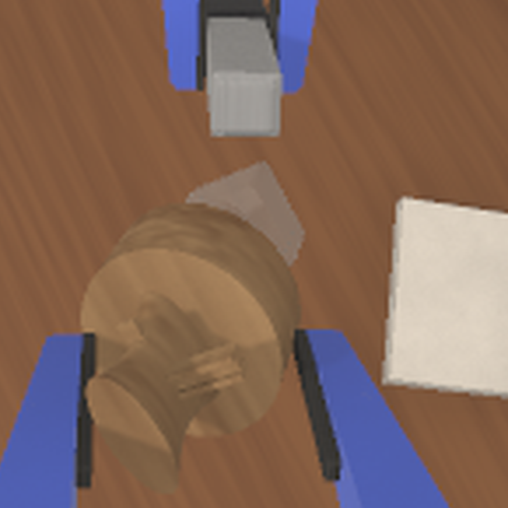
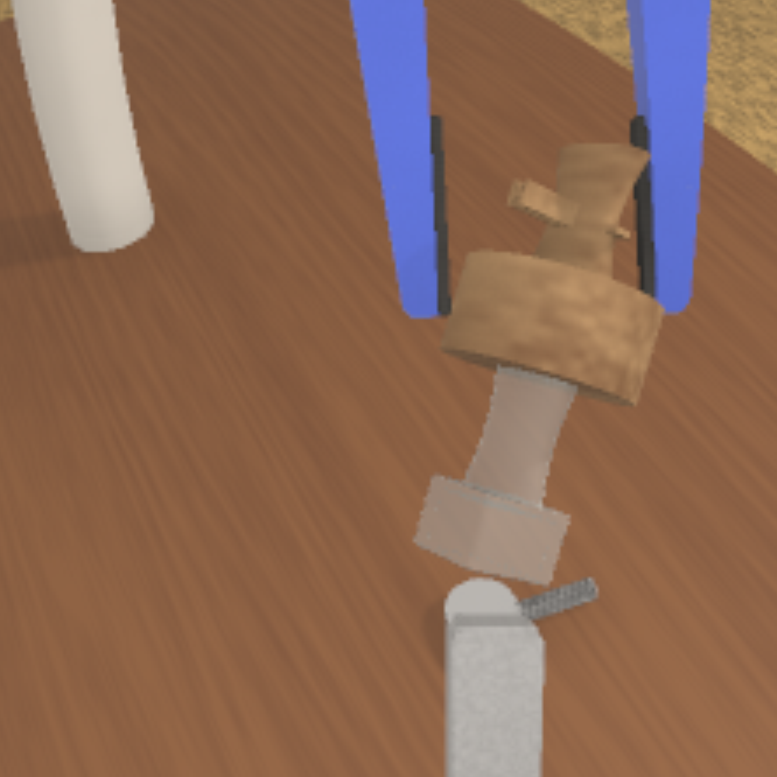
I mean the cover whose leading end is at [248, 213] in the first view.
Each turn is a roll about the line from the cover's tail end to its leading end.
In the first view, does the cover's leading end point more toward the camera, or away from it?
away
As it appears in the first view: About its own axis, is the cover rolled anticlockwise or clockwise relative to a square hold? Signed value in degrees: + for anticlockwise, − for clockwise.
31
